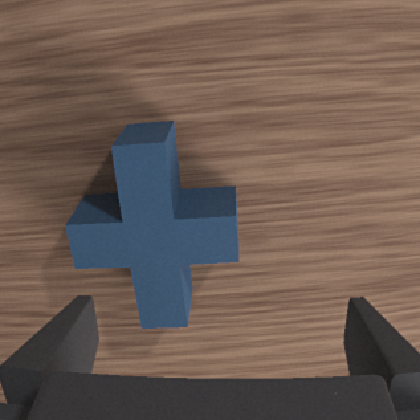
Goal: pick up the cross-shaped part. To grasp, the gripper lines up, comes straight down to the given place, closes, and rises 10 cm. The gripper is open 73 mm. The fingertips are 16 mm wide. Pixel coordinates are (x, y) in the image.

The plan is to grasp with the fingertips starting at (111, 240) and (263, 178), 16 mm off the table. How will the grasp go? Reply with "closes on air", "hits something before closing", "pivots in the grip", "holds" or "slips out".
hits something before closing
